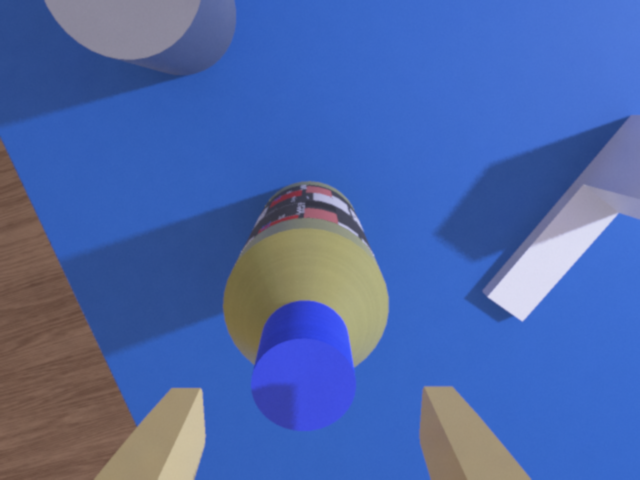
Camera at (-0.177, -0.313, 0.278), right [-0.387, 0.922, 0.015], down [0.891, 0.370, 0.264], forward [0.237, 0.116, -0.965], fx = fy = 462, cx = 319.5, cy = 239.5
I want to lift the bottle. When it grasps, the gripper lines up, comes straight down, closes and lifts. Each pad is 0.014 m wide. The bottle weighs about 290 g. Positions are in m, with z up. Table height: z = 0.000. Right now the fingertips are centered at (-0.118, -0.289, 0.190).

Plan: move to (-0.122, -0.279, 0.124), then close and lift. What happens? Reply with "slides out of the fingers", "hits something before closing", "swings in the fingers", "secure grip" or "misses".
hits something before closing

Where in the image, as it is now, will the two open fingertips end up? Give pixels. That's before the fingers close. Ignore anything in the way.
(276, 297) and (410, 297)

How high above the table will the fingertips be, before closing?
0.124 m

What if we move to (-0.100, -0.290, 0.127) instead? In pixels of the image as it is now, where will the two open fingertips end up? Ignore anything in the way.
(224, 341) and (357, 341)

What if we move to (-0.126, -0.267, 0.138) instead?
(309, 316) and (454, 316)

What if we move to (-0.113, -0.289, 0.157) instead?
(224, 355) and (388, 355)
